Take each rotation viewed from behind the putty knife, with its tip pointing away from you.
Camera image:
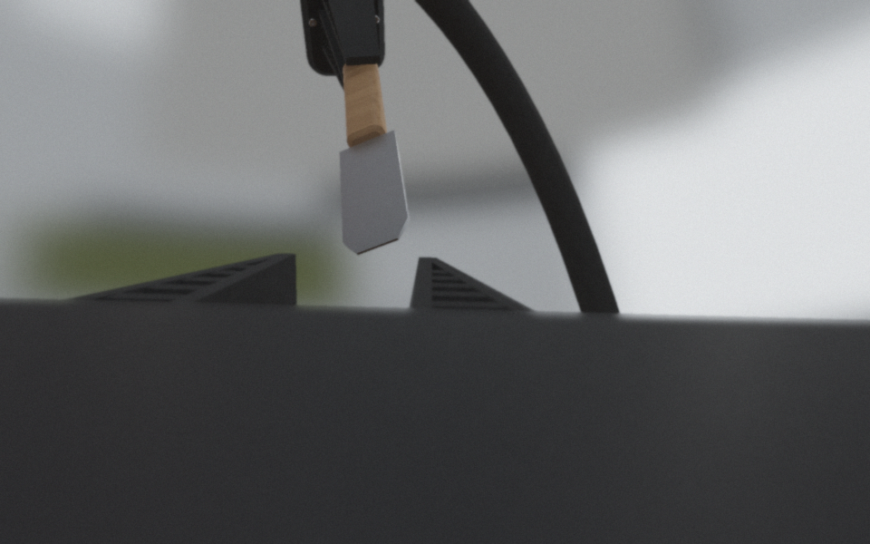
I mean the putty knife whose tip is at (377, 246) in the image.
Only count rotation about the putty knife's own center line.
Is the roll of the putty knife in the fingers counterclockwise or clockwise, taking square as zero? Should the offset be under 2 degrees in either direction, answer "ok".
Clockwise
